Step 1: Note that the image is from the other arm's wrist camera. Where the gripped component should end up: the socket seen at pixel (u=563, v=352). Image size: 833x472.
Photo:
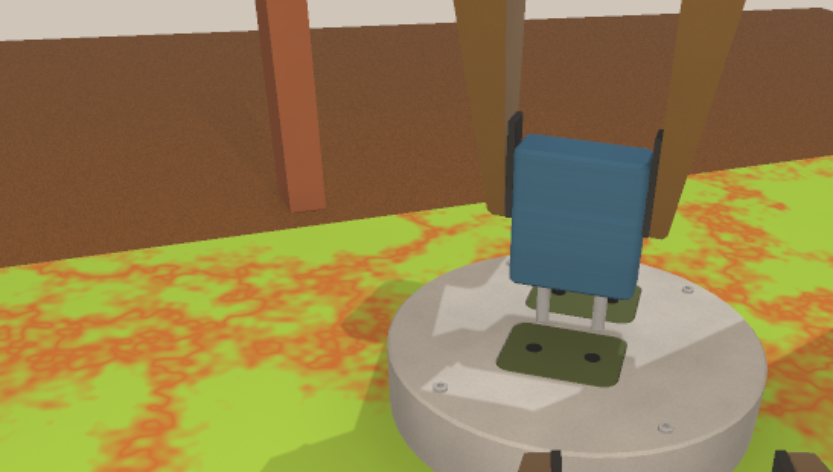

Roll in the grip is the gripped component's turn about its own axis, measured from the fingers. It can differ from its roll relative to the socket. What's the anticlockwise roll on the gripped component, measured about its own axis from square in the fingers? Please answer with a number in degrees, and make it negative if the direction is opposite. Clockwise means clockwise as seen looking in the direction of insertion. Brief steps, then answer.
Across its lower end, its midline runs from (536, 319) to (603, 330)
Square in the fingers, that would run from (536, 319) to (603, 330)
So it's rolled about 0°
Final answer: 0
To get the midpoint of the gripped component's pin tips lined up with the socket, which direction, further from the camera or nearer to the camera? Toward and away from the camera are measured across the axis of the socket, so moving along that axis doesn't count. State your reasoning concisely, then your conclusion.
Lower end at (569, 324), socket at (563, 352)
Gap along the axis ≈ 0.2 mm
Pushed straight in, it lands at (569, 325)
Its miss has a component of 28.0 px further from the camera
Scale that way ≈ 1.6 px/mm
Offset = 28.0 / 1.6 = 17.5 mm
Final answer: nearer
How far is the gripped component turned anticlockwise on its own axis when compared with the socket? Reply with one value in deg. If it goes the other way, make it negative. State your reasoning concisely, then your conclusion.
Across its lower end, its midline runs from (536, 319) to (603, 330)
Matched to the socket, that would run from (536, 319) to (603, 330)
So it's rolled about 0°
Final answer: 0
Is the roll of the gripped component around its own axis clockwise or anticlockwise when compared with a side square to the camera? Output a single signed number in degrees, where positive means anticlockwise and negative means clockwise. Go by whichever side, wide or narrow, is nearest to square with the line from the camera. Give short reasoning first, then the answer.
Across its lower end, its midline runs from (536, 319) to (603, 330)
Square to the camera, that would run from (535, 321) to (604, 327)
So it's rolled about 8° clockwise
Final answer: -8
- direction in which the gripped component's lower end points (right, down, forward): [-0.06, 0.83, 0.56]
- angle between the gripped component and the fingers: 0°
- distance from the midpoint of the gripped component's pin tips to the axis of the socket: 17.6 mm
